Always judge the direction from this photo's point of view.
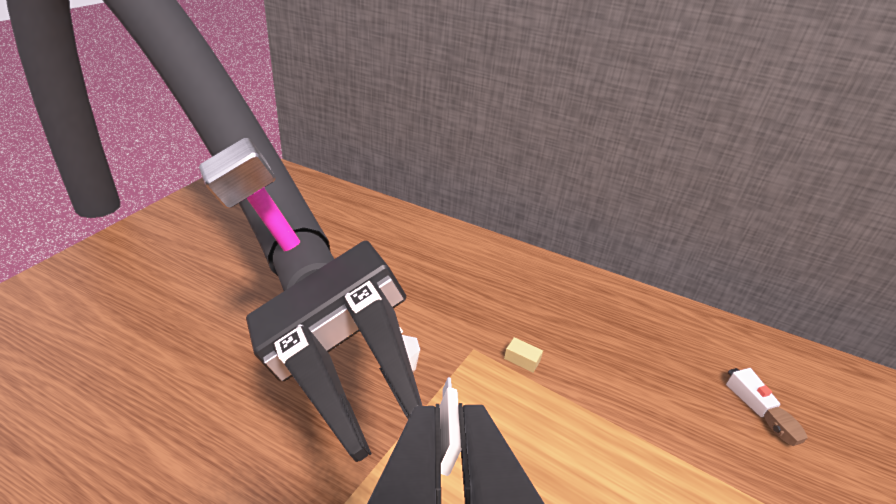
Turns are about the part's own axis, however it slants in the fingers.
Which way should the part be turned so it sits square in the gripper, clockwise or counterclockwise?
Counterclockwise

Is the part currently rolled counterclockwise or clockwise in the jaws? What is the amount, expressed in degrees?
23° clockwise
